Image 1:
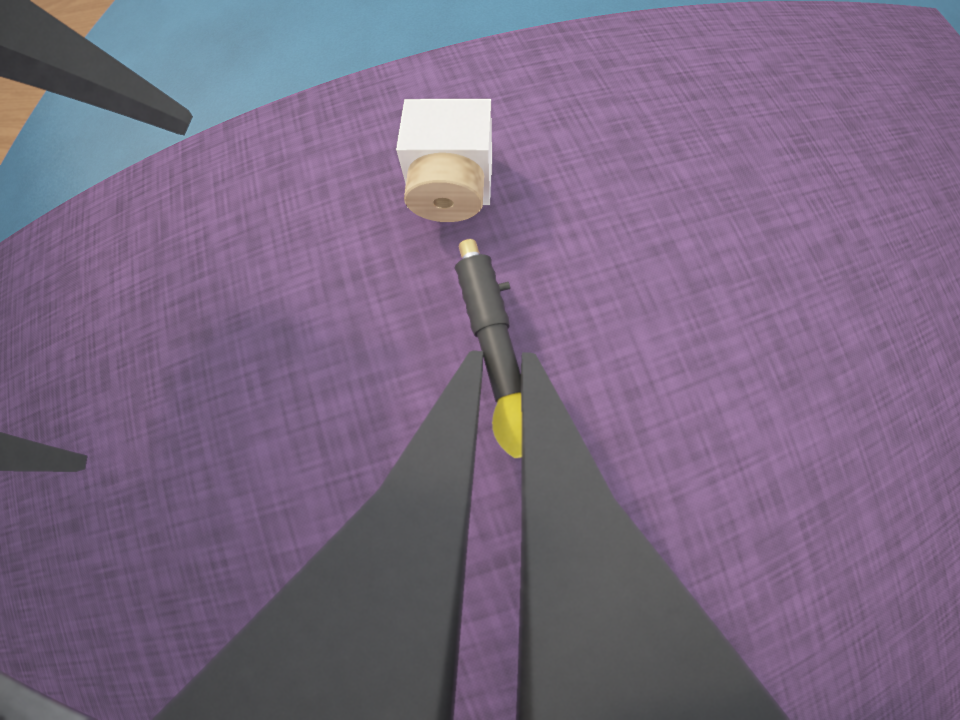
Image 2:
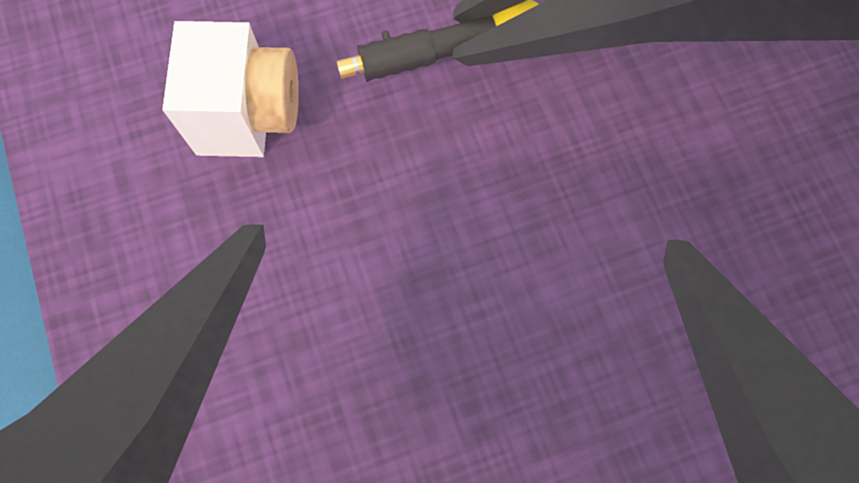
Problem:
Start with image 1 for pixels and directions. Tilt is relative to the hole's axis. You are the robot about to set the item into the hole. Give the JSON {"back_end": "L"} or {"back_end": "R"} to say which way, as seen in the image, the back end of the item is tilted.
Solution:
{"back_end": "R"}
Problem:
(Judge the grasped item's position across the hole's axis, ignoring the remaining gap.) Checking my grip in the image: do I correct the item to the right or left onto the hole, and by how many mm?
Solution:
Left, 6.4 mm
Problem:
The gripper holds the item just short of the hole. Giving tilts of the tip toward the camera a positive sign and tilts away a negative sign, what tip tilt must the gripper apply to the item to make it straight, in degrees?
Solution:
+3°
